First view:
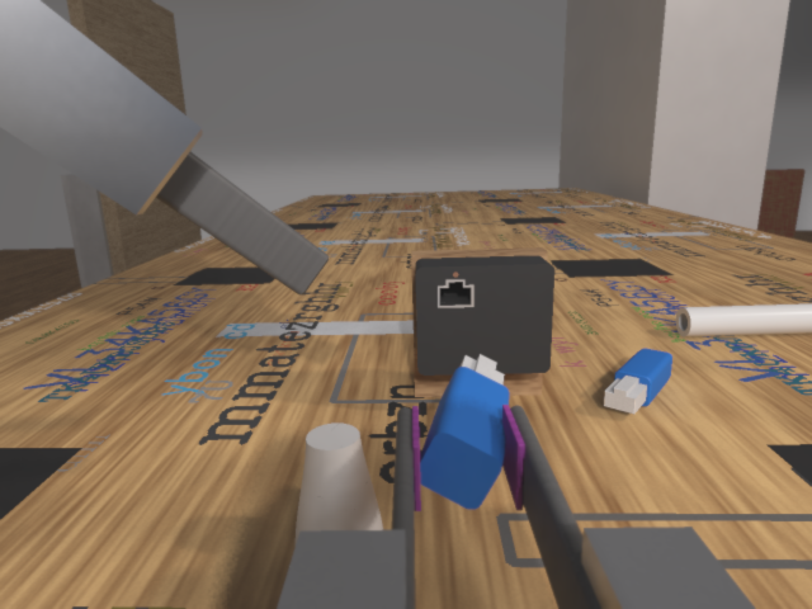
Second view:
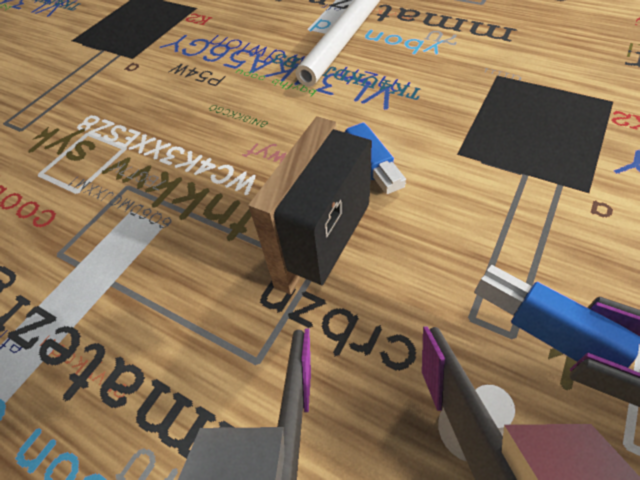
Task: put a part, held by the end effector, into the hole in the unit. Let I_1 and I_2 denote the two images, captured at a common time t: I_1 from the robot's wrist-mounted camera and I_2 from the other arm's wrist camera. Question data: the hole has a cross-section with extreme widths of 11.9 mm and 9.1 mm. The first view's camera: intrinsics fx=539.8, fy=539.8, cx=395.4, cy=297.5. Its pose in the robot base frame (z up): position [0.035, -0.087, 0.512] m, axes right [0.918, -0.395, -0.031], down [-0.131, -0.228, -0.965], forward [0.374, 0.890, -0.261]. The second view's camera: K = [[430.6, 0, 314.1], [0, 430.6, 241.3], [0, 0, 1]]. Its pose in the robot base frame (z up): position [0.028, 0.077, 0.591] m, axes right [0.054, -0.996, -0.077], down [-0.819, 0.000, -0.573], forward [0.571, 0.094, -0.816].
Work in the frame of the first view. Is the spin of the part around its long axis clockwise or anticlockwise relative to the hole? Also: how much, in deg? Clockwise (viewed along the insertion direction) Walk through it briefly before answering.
Across its tip, its midline runs from [460, 364] to [498, 384]
Matched to the hole, that would run from [458, 373] to [500, 375]
So it's rolled about 25° clockwise
Answer: Clockwise, 25 deg

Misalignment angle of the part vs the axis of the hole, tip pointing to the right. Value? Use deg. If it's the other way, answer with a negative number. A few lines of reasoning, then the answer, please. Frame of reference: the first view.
Tip at [479, 374]
30 mm back along its center line: [467, 425]
If it were straight, that would be at [496, 428]
The difference has a component of 26.4 px to the left
At about 4.52 px/mm, that's 26.4 / 4.52 = 5.8 mm
Its rear end leans asin(5.8 / 30) = 11° that way, so its tip points to the right
Answer: 11

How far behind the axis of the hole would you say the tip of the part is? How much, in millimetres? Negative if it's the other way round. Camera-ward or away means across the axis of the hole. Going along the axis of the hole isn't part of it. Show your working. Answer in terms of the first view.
The first view: tip at [479, 374], hole at [455, 296]
The second view: tip at [482, 279], hole at [333, 218]
Let g be the gap along the axis, d the offset away from the first view's camera, and s the offset to the right in the first view
s ≈ -0.3 mm
In the first view it looks 22.4 mm out along the axis: 0.27 g + 0.96 d = 22.4
In the second view it looks 58.0 mm out along the axis: 0.95 g + 0.29 d + 0.09 s = 58.0
Solving: g = 59.0 mm, d = 6.7 mm
Answer: 6.7

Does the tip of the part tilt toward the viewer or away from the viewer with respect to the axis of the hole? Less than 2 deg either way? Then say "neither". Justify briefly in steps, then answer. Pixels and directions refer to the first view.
Tip at [479, 374]
30 mm back along its center line: [467, 425]
If it were straight, that would be at [496, 428]
The difference has a component of 8.9 px toward the viewer
At about 4.07 px/mm, that's 8.9 / 4.07 = 2.2 mm
Its rear end leans asin(2.2 / 30) = 4° that way, so its tip points away from the viewer
Answer: Away
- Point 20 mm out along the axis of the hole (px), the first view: [460, 311]
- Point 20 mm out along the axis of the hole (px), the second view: [381, 235]
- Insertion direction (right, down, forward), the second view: [-0.88, -0.34, 0.32]
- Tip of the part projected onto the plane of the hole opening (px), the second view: [336, 225]
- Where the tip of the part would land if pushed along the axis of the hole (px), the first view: [460, 312]

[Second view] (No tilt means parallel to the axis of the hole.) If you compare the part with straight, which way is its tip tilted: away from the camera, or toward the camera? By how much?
Away from the camera, 7 degrees

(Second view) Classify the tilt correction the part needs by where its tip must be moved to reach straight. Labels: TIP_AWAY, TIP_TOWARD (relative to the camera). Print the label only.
TIP_TOWARD

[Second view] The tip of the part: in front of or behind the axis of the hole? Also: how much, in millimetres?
Behind, 6.3 mm

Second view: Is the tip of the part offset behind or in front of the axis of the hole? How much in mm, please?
Behind, 6.3 mm
